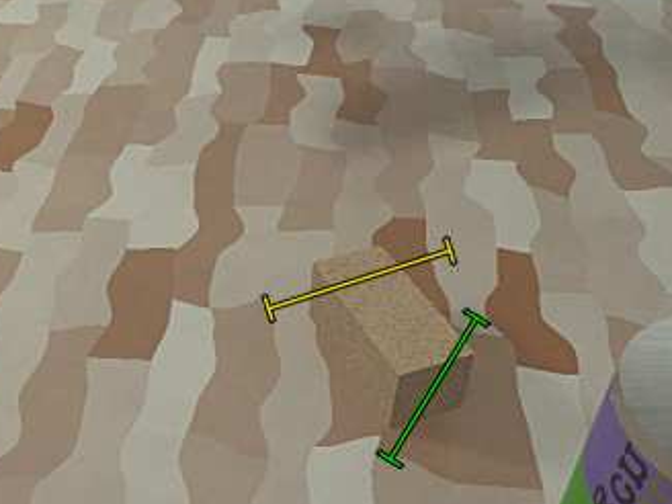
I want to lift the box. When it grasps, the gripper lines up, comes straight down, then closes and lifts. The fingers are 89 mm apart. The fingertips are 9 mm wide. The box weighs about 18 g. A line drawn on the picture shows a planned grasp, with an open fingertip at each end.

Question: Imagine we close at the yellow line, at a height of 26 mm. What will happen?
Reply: It's held firmly, and lifts cleanly.
